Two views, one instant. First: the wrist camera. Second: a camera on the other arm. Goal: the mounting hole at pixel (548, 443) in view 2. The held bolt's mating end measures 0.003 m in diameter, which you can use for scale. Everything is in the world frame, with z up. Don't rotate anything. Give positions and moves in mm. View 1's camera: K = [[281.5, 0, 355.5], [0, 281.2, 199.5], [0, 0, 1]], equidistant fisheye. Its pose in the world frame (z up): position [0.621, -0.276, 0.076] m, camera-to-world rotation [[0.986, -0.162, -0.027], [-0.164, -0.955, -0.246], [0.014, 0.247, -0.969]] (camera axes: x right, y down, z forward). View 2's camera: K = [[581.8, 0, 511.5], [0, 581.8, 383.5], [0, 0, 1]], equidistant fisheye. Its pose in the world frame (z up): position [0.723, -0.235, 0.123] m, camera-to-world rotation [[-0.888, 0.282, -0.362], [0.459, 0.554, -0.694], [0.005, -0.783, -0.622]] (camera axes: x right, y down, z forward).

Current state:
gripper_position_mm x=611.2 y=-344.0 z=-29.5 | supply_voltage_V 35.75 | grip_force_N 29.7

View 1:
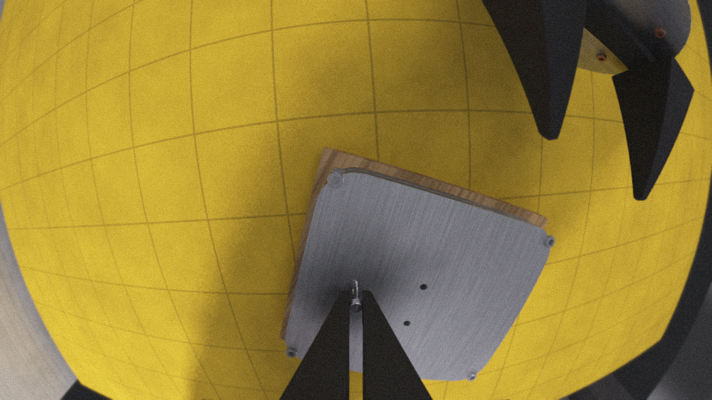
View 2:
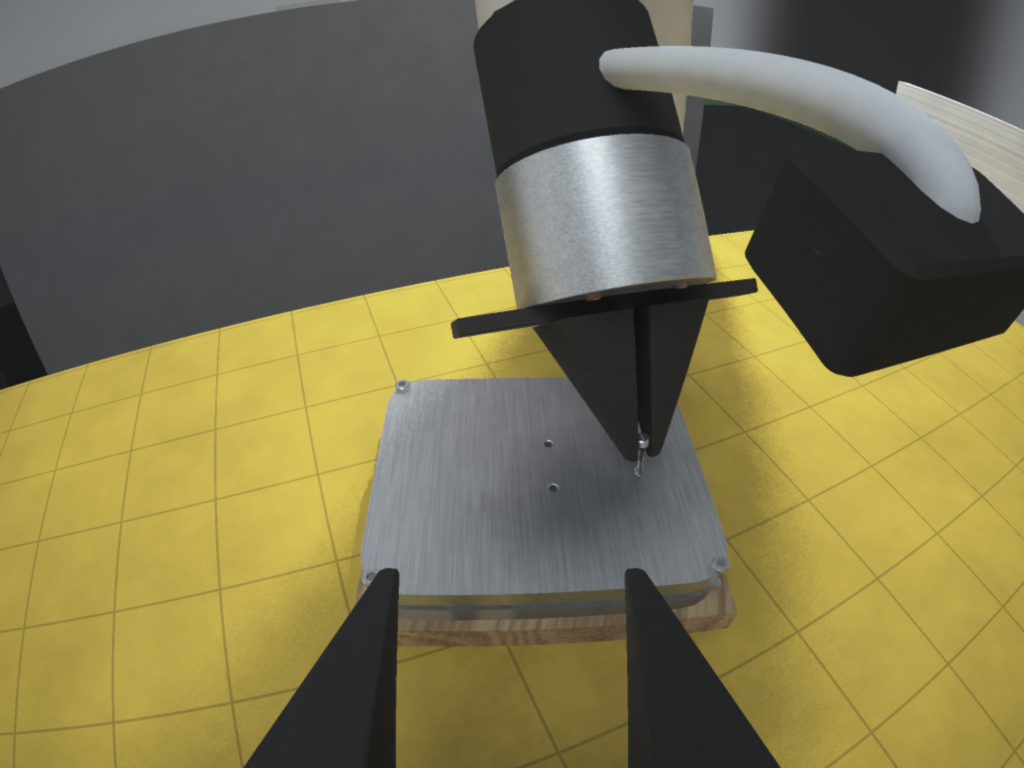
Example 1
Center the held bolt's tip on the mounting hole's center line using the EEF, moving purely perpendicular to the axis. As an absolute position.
x=633.8 y=-375.1 z=-29.5
